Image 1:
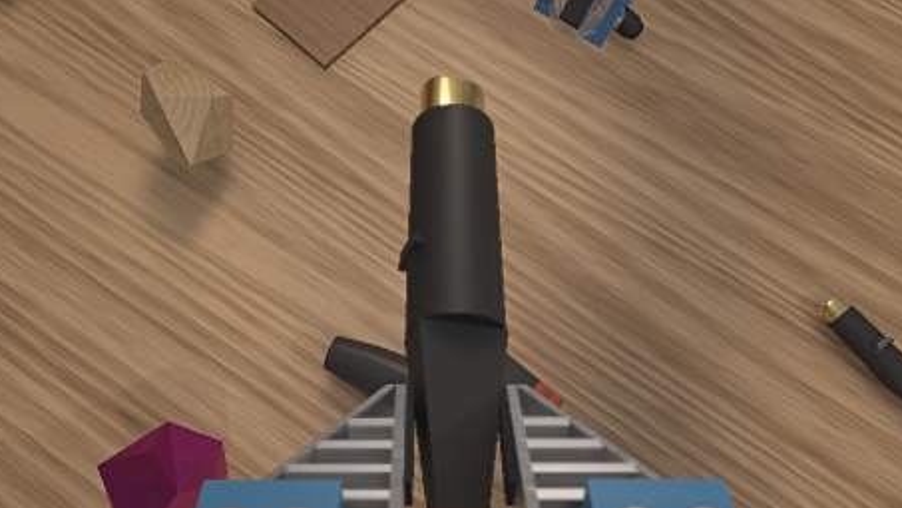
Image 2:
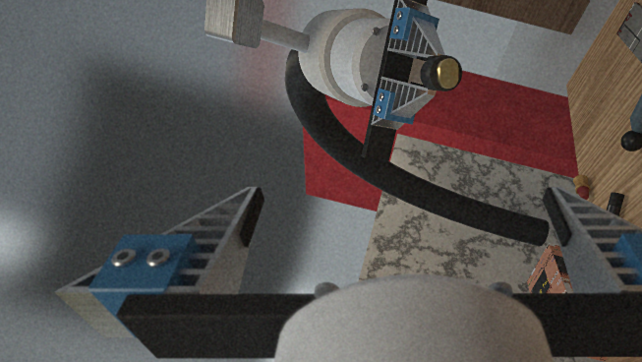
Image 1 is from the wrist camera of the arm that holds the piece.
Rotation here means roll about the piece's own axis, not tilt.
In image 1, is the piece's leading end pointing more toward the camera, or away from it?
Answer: Away
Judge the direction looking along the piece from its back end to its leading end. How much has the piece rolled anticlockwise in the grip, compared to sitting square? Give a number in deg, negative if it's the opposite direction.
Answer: -17.7
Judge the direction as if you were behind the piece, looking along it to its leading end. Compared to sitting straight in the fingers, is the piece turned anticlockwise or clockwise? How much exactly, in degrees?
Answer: Clockwise, 17.7 deg
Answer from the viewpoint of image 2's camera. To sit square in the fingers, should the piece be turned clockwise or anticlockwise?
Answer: Clockwise
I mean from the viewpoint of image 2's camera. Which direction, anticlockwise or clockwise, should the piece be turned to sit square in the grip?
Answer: Clockwise
